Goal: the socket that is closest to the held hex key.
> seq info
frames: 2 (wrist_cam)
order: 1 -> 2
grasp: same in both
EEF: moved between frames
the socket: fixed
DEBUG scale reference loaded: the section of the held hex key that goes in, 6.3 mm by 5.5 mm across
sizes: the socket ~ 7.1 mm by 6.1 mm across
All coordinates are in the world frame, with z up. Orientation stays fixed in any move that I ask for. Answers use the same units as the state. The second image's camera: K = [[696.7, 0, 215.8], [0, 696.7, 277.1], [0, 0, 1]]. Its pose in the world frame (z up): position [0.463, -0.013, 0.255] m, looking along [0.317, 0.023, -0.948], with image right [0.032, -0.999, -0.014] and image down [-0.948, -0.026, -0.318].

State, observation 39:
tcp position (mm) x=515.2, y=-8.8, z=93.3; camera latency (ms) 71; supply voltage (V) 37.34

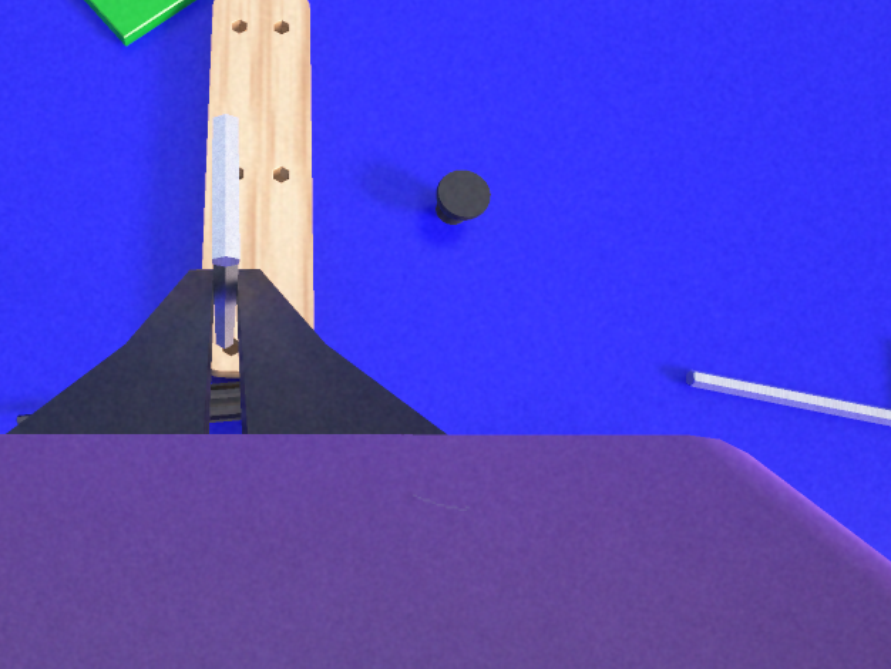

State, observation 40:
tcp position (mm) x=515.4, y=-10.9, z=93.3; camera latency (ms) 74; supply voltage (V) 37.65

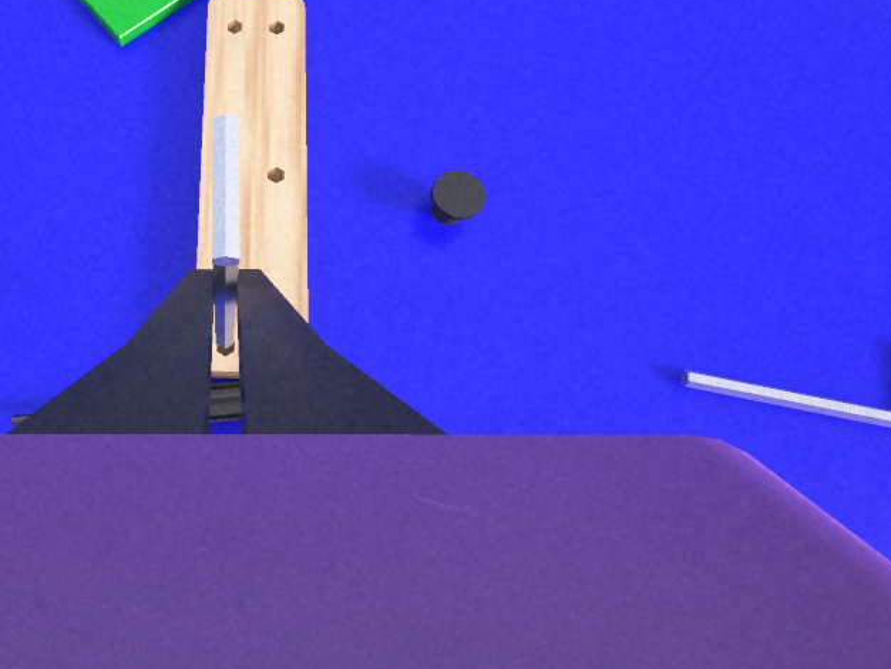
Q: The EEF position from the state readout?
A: x=515.4, y=-10.9, z=93.3
